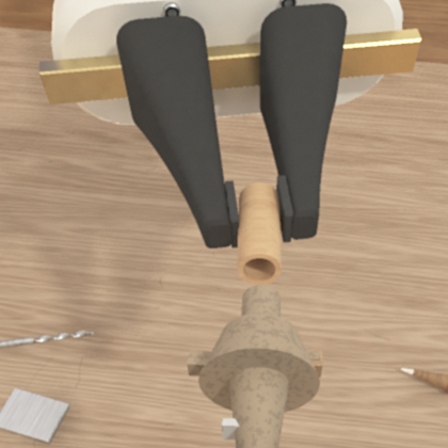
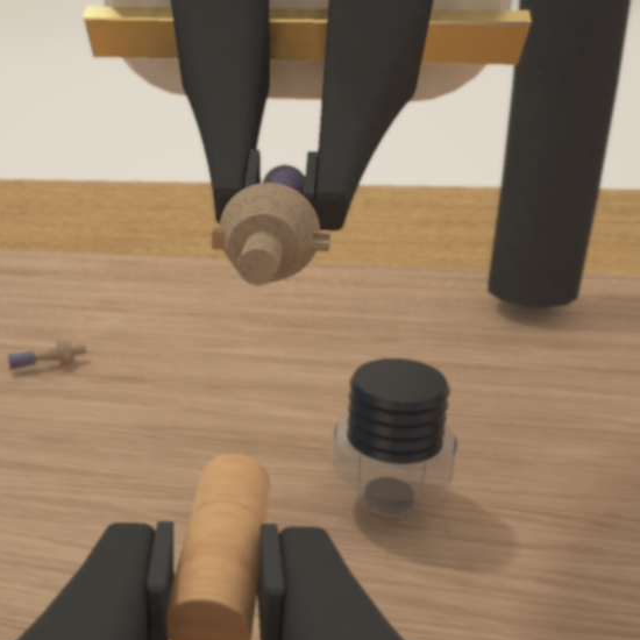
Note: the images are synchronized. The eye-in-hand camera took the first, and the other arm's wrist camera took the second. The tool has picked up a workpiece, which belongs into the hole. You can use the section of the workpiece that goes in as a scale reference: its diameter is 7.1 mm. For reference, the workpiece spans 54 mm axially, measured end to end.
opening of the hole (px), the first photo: (259, 269)
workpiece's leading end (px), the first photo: (261, 297)
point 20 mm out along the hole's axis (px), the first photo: (259, 333)
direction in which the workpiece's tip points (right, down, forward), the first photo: [0.04, -0.78, 0.63]
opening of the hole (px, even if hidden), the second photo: (235, 482)
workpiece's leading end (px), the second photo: (257, 267)
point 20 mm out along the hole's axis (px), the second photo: (249, 409)
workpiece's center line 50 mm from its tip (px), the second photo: (283, 192)
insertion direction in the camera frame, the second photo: [-0.14, 0.50, -0.86]
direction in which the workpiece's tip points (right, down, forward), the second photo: [-0.17, 0.47, -0.87]
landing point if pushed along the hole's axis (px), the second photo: (235, 351)
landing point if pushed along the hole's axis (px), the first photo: (260, 194)

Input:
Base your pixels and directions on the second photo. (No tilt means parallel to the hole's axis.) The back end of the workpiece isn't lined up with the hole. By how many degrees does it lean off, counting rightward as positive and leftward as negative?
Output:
+2°

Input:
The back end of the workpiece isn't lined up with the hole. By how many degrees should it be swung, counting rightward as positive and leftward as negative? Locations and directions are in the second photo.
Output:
-2°

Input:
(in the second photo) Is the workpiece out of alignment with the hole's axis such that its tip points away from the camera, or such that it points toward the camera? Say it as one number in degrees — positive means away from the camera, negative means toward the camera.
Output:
-1

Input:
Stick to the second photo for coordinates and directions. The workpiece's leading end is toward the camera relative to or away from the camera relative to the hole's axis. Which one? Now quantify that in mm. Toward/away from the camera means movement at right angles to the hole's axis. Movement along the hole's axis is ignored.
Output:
toward, 22.8 mm

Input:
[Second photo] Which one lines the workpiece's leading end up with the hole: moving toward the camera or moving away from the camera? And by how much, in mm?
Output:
away, 22.8 mm
